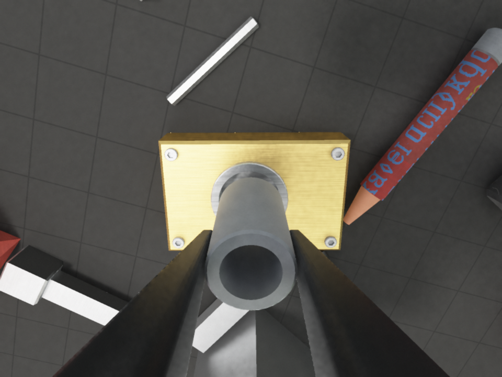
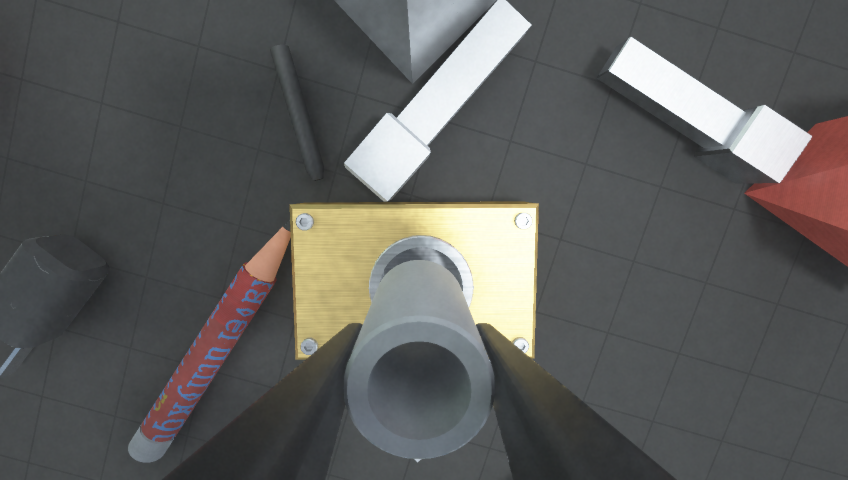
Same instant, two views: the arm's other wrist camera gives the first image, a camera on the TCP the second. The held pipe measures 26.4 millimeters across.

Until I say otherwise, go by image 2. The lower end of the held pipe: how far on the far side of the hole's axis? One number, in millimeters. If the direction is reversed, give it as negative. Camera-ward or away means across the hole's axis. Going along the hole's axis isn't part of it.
1.4
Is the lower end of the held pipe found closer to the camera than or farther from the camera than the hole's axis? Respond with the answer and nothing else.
farther
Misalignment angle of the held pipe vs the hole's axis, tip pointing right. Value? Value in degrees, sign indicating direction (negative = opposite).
0
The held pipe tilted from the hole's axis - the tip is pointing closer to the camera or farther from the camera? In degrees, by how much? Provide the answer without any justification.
1° closer
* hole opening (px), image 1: (249, 200)
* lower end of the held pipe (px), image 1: (250, 208)
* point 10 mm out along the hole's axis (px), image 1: (249, 209)
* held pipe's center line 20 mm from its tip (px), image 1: (250, 229)
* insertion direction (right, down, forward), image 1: [0.00, -0.34, 0.94]
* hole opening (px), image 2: (421, 288)
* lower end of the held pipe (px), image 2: (419, 303)
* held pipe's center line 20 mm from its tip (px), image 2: (419, 329)
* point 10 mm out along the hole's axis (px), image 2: (421, 297)
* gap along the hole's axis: 11.6 mm
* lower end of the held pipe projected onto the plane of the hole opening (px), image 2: (419, 292)
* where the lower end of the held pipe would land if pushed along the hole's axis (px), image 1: (250, 197)
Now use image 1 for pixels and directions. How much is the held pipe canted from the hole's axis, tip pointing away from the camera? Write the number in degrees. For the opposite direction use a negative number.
1
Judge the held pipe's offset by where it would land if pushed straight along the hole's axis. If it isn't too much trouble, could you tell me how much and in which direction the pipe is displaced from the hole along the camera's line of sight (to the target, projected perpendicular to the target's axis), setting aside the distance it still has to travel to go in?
1.4 mm toward the camera
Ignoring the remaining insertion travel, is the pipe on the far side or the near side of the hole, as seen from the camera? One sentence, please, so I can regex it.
It is on the near side.
